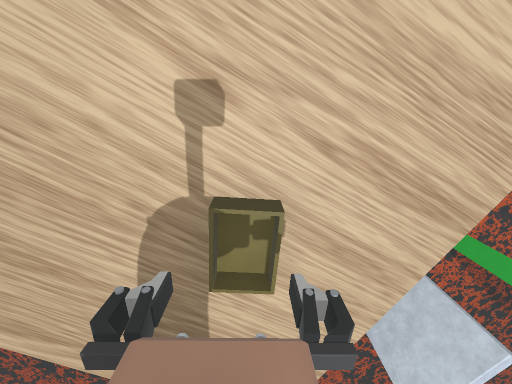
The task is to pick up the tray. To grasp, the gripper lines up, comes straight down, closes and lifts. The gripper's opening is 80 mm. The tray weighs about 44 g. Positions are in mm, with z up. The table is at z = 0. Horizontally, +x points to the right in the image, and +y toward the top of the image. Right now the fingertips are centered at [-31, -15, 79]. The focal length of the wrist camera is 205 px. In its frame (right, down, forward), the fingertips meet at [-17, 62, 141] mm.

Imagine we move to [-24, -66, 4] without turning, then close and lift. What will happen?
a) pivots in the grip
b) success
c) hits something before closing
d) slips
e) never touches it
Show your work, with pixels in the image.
Open fingertips: [208, 267] and [280, 268]
Their height above the table: 4 mm
Way in: clear.
The fingers overlap it by 24 mm from their tips.
Width at the pads: 65 mm
Once gripped, the pads press on it head-on.
Weight: about 44 g
Center of mass: [244, 244], 38 mm horizontally from the middle of where it's gripped
The pads can hold that.
Answer: b

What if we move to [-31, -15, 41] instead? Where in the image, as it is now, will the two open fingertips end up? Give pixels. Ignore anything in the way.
[188, 247] and [281, 249]

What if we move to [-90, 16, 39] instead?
[111, 215] and [211, 217]
